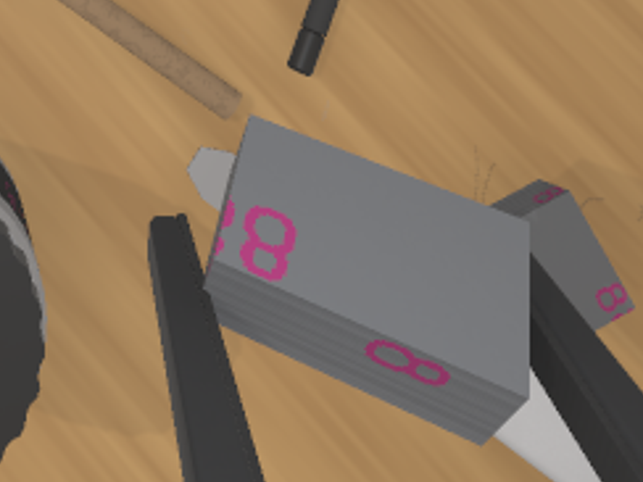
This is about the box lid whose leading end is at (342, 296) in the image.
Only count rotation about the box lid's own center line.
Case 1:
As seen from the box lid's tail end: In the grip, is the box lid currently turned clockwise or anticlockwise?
Clockwise

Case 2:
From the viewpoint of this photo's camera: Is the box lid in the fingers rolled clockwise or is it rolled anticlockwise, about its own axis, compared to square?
Clockwise

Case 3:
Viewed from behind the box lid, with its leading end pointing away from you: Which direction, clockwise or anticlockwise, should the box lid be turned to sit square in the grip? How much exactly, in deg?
25 degrees anticlockwise

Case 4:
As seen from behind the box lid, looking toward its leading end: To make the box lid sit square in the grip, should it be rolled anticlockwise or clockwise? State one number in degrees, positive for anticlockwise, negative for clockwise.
25
